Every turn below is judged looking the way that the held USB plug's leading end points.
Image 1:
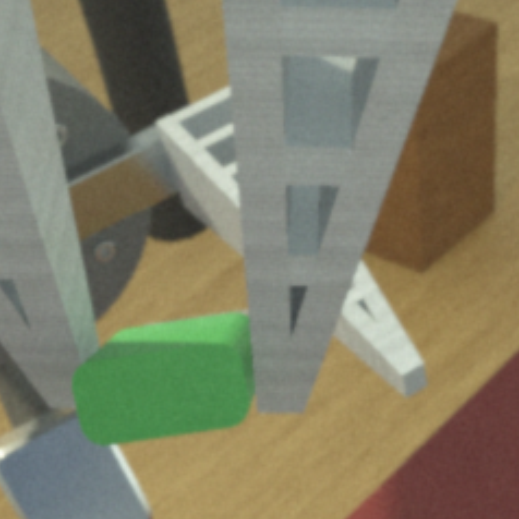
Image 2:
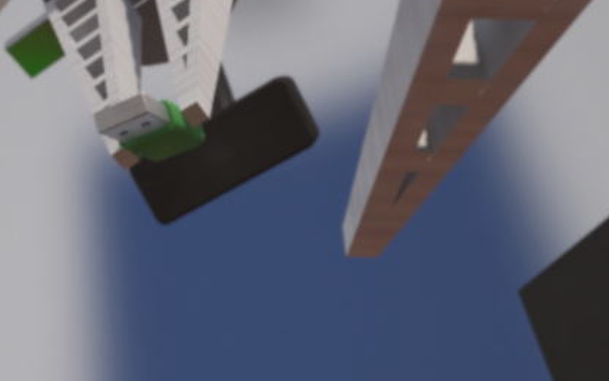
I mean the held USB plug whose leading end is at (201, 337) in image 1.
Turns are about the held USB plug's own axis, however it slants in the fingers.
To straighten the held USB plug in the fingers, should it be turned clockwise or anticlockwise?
clockwise
